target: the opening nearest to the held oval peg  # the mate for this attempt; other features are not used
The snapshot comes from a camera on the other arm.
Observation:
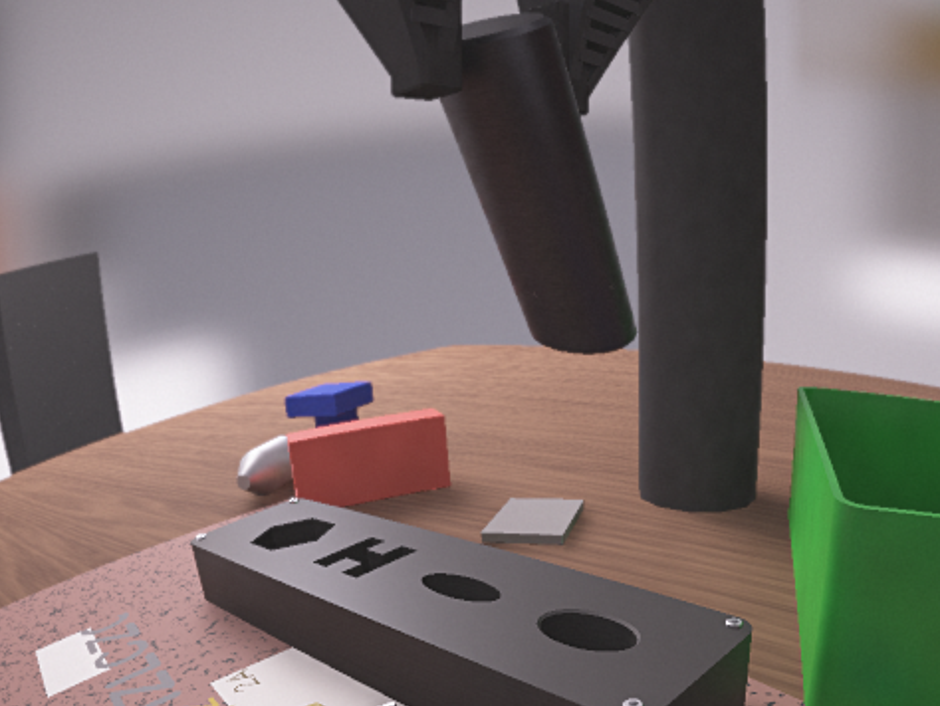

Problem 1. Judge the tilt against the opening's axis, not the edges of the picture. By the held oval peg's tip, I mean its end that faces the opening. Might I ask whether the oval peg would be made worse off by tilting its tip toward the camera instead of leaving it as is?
No

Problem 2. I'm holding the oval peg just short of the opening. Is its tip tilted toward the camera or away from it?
Away from the camera.

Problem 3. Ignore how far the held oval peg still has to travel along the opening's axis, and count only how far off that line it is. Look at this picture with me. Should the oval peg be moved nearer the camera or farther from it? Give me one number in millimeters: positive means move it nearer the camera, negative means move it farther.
-6.8 mm

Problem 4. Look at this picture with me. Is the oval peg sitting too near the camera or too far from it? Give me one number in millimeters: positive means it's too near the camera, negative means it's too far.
+6.8 mm

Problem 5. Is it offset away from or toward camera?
Toward

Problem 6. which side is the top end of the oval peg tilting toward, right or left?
left
